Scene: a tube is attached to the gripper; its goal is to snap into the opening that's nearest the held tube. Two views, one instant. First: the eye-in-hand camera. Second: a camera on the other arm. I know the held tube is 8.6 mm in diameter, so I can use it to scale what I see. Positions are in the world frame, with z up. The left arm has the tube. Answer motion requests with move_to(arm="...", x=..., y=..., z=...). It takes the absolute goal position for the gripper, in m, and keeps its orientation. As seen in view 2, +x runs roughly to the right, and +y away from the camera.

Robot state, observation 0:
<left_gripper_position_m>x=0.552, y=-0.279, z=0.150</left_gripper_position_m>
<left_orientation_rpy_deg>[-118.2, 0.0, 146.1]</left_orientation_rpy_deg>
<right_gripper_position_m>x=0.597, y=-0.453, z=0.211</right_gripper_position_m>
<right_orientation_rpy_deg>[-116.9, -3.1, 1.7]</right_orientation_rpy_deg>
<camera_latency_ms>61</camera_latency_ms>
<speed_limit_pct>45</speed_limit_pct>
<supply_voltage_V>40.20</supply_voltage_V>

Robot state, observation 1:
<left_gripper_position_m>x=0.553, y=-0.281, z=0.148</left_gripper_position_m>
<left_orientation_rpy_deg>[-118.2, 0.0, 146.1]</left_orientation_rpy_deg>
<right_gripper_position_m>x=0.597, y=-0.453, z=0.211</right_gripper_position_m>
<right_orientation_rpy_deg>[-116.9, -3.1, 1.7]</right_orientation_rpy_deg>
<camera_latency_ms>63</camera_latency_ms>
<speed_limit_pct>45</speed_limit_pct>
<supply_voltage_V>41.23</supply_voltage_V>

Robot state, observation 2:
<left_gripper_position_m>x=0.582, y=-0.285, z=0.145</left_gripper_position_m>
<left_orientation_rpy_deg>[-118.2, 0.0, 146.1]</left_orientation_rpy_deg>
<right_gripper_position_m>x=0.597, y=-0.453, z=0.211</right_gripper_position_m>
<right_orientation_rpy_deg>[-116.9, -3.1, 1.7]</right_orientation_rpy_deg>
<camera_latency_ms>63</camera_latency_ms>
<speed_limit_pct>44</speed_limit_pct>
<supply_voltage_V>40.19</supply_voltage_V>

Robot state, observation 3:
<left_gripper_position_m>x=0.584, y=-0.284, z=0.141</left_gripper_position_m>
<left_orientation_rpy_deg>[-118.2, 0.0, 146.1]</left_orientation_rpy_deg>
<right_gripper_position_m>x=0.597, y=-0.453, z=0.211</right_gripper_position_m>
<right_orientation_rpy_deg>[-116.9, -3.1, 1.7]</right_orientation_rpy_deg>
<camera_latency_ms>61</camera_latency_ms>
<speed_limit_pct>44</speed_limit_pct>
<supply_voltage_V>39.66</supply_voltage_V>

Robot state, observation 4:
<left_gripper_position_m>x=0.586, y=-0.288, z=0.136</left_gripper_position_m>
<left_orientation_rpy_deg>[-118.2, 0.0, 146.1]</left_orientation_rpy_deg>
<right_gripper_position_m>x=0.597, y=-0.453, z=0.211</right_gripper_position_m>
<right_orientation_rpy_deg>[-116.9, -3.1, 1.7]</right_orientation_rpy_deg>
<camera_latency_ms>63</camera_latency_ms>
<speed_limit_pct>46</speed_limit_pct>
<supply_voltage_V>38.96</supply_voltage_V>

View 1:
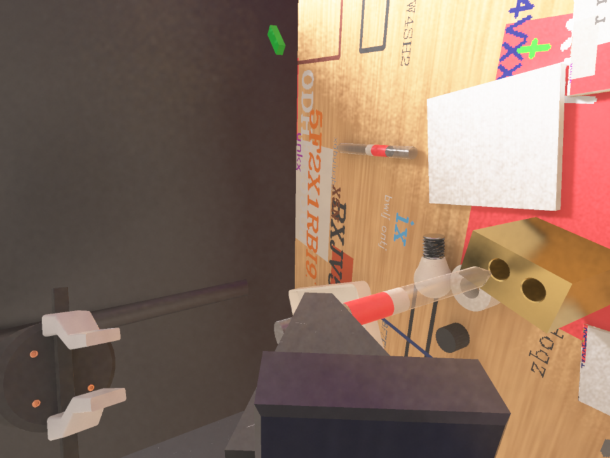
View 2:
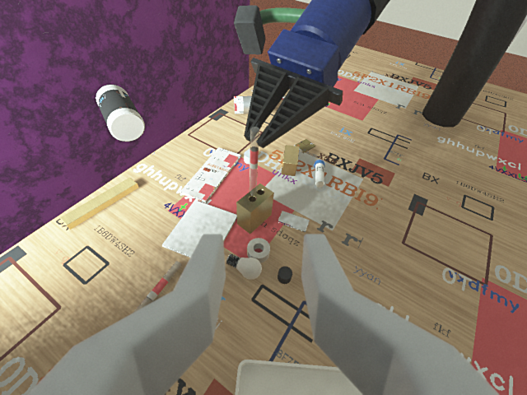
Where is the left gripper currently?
x=0.586, y=-0.288, z=0.136
